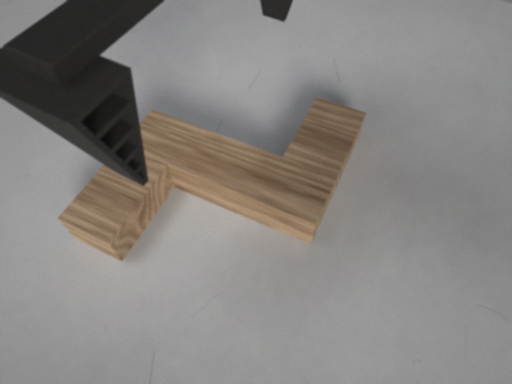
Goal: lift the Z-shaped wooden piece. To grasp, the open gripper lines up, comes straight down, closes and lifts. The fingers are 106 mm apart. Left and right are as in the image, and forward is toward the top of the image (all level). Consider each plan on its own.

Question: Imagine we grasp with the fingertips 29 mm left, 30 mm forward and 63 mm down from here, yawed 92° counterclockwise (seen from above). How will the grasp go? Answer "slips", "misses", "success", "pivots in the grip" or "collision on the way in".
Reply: collision on the way in

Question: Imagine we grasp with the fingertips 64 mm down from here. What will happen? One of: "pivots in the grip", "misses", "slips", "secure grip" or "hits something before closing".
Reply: secure grip

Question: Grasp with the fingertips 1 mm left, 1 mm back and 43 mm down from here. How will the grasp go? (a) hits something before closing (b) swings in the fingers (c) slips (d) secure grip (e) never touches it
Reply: e

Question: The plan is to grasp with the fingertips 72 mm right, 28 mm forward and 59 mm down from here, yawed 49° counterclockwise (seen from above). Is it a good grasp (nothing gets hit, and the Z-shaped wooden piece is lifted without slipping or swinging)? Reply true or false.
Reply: false

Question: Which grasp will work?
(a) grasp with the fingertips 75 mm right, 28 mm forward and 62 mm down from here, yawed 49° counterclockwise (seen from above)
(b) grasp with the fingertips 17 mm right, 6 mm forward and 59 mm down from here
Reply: (b)

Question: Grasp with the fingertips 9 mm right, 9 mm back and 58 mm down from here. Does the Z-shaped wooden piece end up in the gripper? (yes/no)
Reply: yes
